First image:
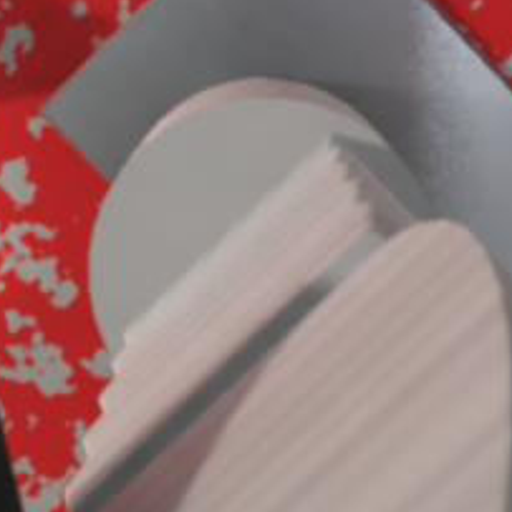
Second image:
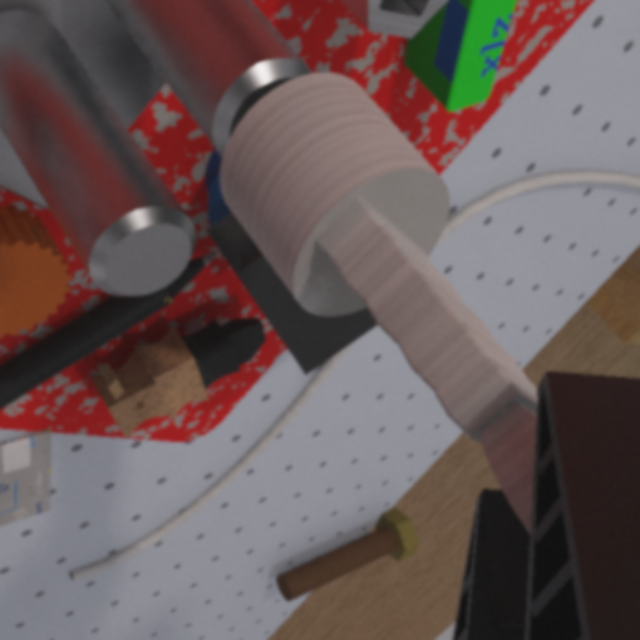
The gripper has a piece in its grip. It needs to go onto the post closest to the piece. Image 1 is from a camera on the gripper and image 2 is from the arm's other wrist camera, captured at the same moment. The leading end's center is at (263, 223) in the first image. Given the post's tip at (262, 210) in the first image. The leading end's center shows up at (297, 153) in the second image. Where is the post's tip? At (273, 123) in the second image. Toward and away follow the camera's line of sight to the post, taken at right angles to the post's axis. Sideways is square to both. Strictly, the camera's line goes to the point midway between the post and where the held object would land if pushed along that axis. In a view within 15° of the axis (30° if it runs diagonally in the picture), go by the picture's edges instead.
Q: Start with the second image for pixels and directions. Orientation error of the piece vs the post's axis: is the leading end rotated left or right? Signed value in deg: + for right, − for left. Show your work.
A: Leading end at (297, 153)
50 mm back along its center line: (477, 376)
If it were straight, that would be at (476, 377)
The difference has a component of 1.1 px right
At about 7.24 px/mm, that's 1.1 / 7.24 = 0.2 mm
Its rear end leans asin(0.2 / 50) = 0° that way
So: 0
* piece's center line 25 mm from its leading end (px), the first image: (265, 280)
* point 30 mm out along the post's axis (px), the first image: (266, 273)
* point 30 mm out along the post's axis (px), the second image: (370, 245)
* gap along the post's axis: 7.7 mm
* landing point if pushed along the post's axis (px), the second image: (273, 123)
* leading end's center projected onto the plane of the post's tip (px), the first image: (262, 209)
